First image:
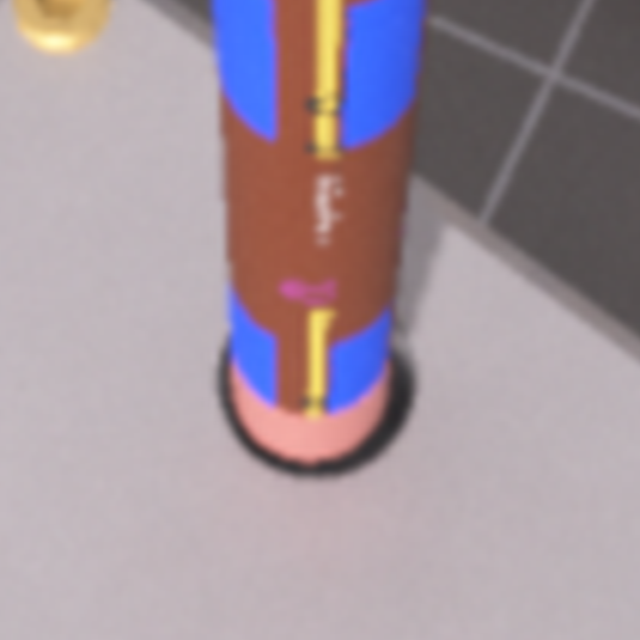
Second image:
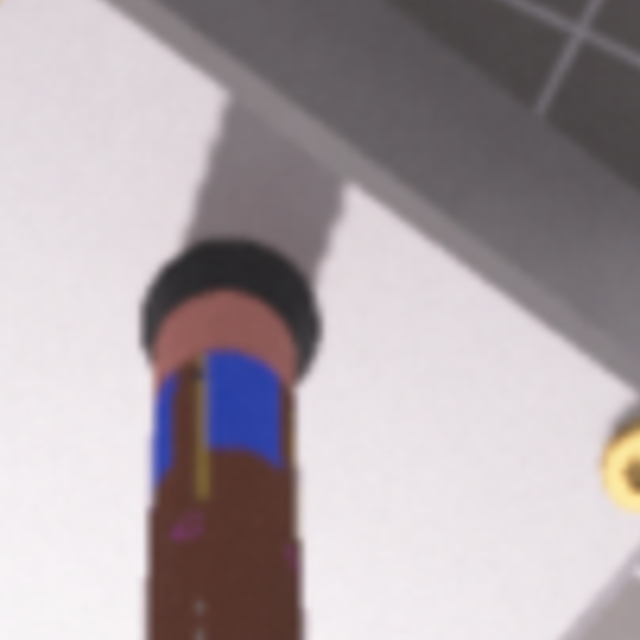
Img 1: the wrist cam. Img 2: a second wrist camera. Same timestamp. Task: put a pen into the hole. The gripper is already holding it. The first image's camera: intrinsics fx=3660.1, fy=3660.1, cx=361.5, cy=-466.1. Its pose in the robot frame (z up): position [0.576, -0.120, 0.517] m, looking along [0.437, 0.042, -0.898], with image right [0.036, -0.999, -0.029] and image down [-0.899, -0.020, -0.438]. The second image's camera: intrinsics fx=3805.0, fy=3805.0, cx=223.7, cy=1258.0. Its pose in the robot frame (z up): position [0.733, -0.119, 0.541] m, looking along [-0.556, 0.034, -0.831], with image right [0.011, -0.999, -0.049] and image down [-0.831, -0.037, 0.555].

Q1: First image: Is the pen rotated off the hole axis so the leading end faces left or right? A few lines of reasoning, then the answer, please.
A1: Leading end at [310, 384]
50 mm back along its center line: [316, 169]
If it were straight, that would be at [272, 175]
The difference has a component of 44.8 px right
At about 18.24 px/mm, that's 44.8 / 18.24 = 2.5 mm
Its tail end leans asin(2.5 / 50) = 3° that way, so its leading end points left
So: left
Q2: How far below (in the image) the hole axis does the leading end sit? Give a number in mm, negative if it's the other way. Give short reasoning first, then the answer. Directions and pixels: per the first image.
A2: Leading end at [310, 384], hole at [317, 378]
Gap along the axis ≈ 2.9 mm
Pushed straight in, it lands at [312, 394]
Its miss has a component of 16.5 px down in the image
Scale that way ≈ 14.76 px/mm
Offset = 16.5 / 14.76 = 1.1 mm
So: 1.1
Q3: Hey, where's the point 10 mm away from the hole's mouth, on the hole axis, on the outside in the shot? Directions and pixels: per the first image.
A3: [311, 342]
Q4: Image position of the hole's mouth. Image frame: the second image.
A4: [230, 327]
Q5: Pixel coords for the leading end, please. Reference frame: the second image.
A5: [224, 356]
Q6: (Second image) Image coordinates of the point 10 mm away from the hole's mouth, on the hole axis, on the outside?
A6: [223, 376]
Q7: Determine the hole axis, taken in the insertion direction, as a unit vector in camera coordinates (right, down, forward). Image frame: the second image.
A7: [0.05, -0.55, 0.83]
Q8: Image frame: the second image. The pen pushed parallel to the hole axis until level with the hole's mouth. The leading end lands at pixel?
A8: [226, 342]
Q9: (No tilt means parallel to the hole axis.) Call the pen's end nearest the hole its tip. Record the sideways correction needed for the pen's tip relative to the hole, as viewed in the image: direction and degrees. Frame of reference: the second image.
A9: Right, 3°
